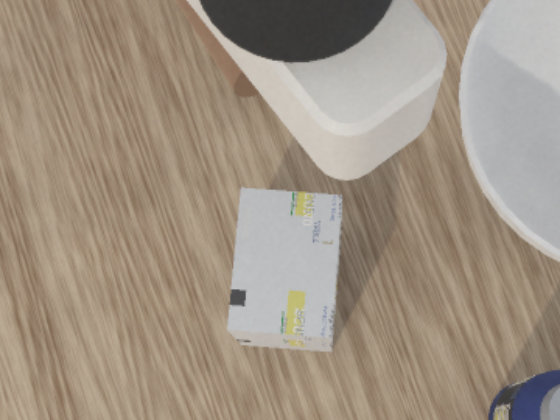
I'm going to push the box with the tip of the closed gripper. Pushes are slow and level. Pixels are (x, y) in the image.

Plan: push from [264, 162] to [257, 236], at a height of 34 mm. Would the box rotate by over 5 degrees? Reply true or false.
true
